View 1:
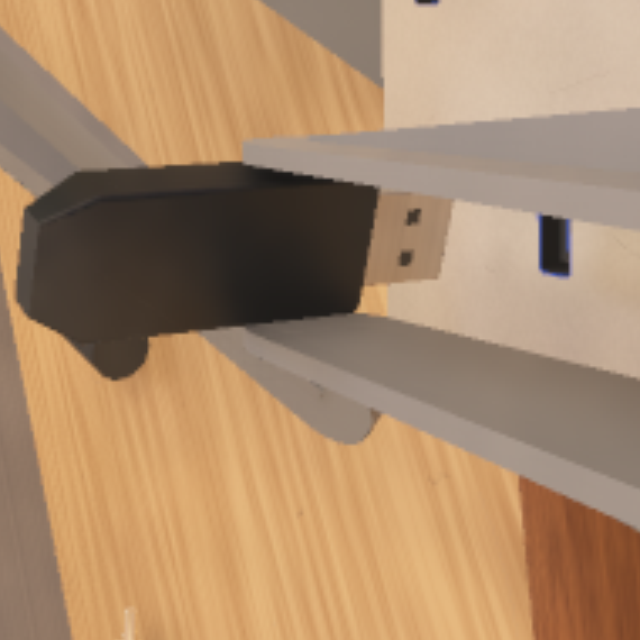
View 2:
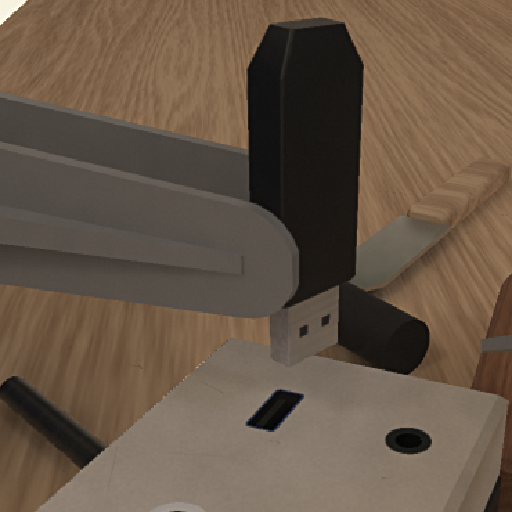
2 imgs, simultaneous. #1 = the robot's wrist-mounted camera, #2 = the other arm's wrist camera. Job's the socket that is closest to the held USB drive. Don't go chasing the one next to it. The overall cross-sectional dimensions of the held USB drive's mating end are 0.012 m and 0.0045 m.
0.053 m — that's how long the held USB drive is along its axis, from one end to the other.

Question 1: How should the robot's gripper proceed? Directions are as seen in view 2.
Turn the held USB drive 19 degrees anticlockwise, as seen from its tail end. Shift the held USB drive 5 mm to the left and 2 mm further from the camera. Then push it straight in.
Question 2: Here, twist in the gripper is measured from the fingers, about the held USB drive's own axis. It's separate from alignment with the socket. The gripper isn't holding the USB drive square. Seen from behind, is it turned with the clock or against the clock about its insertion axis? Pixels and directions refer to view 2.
It's turned with the clock.
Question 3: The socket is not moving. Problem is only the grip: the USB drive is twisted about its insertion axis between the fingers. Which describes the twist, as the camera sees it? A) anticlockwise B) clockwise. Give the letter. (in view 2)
B
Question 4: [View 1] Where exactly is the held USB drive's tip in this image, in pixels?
(438, 226)
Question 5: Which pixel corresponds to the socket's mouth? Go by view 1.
(554, 221)
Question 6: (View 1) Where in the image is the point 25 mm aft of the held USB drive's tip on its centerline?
(257, 242)
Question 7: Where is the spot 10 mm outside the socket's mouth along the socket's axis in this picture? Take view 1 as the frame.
(488, 227)
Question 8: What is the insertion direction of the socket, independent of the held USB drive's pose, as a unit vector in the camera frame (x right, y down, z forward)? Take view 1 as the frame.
[0.89, 0.00, 0.45]
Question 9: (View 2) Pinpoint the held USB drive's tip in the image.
(304, 350)
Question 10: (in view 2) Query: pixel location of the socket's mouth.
(275, 409)
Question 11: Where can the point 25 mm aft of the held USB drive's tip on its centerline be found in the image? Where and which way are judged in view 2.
(305, 210)
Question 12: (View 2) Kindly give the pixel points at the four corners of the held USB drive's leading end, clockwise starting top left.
(269, 359), (318, 334), (338, 343), (289, 368)
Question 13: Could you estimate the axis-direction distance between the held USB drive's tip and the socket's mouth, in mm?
13 mm
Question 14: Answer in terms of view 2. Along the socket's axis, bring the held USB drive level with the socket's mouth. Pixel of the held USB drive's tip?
(304, 415)
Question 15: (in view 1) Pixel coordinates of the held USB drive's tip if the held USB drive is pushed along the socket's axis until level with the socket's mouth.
(524, 218)
